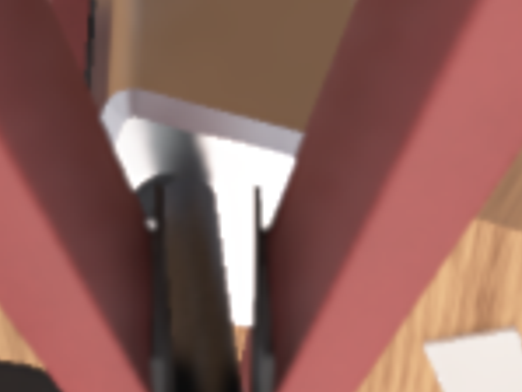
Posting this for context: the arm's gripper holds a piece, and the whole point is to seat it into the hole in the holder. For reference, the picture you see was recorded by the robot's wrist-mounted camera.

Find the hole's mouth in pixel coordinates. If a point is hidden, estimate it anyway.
[170, 199]
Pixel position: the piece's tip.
[187, 201]
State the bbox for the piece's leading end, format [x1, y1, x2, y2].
[156, 179, 218, 223]
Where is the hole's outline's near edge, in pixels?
[170, 172]
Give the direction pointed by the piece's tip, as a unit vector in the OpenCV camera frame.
[-0.12, -0.81, 0.57]
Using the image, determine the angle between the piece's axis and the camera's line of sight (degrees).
45.4
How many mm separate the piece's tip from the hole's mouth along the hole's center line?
1.7 mm
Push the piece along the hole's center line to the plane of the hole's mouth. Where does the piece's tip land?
[187, 191]
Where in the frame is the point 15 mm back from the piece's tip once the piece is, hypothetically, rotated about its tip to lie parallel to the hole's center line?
[188, 295]
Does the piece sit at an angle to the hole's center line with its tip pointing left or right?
Left
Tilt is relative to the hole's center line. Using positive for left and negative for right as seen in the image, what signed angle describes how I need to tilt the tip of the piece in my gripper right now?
-4.1°
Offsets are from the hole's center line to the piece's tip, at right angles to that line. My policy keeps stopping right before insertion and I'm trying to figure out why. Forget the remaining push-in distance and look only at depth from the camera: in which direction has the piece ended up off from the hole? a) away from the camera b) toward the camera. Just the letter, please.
b
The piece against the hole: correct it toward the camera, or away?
away
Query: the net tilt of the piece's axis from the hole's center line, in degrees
4.1
